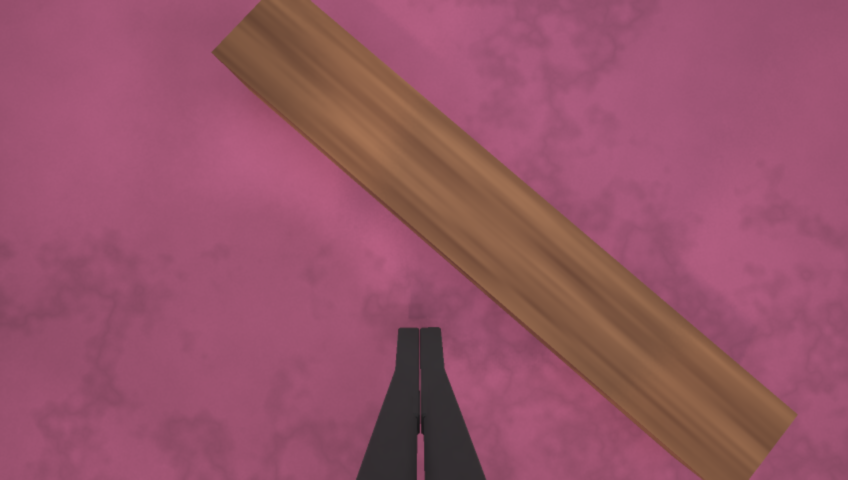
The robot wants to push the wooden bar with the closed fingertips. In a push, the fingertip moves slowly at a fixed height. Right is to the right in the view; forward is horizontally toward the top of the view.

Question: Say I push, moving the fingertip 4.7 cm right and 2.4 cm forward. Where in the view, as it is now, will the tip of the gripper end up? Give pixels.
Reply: (556, 264)

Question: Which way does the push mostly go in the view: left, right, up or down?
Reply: right

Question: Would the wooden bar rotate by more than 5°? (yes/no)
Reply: yes
